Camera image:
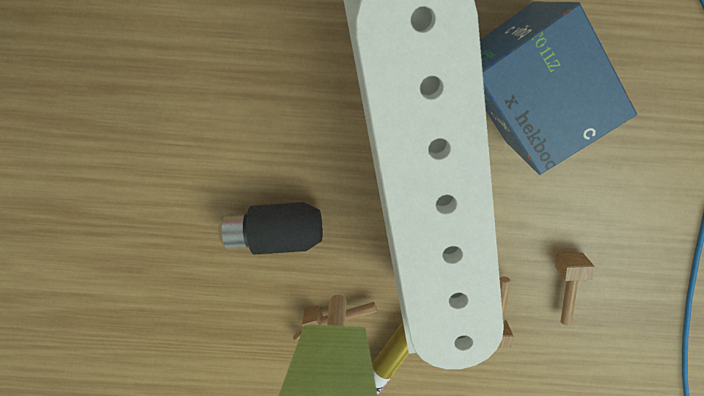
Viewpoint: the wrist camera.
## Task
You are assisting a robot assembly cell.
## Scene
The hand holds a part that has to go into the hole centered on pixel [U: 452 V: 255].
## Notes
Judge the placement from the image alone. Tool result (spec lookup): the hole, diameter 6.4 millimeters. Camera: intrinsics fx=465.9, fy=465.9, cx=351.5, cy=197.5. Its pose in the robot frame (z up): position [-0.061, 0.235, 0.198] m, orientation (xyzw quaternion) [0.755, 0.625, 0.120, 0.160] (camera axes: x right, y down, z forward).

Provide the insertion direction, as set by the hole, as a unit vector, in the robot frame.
[0.00, 0.00, -1.00]

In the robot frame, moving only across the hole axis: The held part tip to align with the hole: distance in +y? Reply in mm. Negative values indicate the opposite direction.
37

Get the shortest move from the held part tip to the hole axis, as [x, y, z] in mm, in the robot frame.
[-3.0, 37.4, 0.0]

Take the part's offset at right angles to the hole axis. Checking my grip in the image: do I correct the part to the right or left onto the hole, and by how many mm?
Right, 37 mm

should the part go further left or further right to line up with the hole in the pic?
further right

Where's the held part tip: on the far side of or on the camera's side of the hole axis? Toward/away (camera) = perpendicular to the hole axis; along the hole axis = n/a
far side

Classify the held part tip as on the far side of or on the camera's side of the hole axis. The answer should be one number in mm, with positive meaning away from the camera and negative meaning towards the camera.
5

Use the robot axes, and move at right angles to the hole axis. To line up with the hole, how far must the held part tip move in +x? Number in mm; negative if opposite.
-3

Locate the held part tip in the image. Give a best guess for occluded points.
(337, 300)

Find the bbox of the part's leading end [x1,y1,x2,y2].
[331, 295, 344, 306]

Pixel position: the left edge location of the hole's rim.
(442, 256)

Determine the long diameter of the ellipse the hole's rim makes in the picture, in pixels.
20

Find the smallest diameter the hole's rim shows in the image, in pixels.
17

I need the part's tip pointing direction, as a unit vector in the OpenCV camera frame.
[0.02, -0.39, 0.92]

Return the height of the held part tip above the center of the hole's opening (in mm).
11

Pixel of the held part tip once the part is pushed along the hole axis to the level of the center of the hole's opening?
(339, 280)

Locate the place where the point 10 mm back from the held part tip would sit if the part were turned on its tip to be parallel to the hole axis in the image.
(336, 321)
